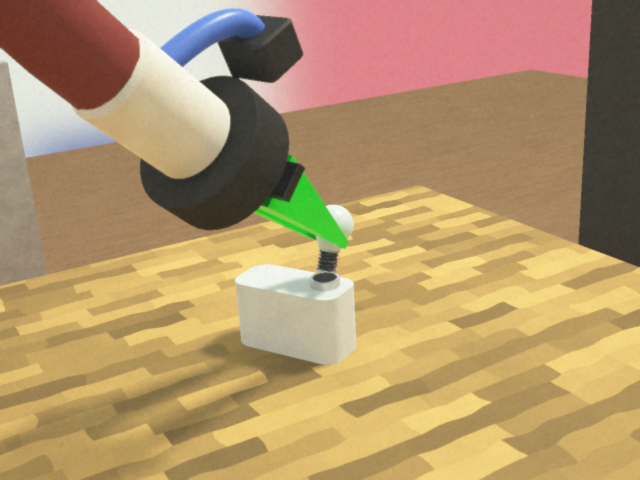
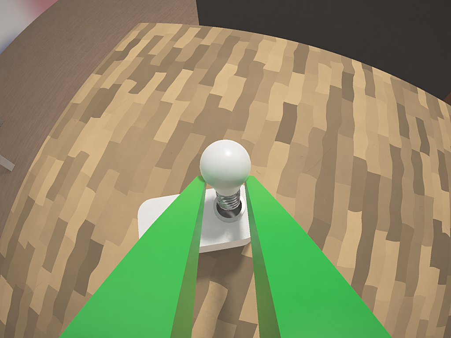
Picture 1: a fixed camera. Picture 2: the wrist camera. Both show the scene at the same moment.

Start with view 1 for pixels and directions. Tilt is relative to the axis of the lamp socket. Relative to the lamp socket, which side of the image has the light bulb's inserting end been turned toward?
Left

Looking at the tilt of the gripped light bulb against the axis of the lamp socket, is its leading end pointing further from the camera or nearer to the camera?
Nearer

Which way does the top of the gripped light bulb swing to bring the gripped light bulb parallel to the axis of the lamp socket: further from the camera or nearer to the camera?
Nearer

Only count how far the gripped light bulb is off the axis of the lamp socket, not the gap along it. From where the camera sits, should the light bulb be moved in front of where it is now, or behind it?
in front

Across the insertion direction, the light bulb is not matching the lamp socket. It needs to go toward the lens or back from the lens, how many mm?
Toward the lens, 1 mm.

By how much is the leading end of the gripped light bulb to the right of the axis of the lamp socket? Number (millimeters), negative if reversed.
1
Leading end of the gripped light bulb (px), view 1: (326,271)
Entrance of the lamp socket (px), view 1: (324,277)
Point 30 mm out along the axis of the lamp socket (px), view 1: (322,233)
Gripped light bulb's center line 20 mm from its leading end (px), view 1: (330,240)
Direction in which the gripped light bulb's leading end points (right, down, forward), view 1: [-0.15, 0.99, 0.07]
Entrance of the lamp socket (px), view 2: (229,205)
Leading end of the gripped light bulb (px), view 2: (228,201)
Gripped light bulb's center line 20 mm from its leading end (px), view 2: (226,178)
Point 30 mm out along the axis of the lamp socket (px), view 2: (227,189)
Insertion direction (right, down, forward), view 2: [0.04, 0.41, 0.91]
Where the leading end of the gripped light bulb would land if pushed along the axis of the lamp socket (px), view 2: (229,202)
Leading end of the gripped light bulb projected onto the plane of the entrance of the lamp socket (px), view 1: (326,276)
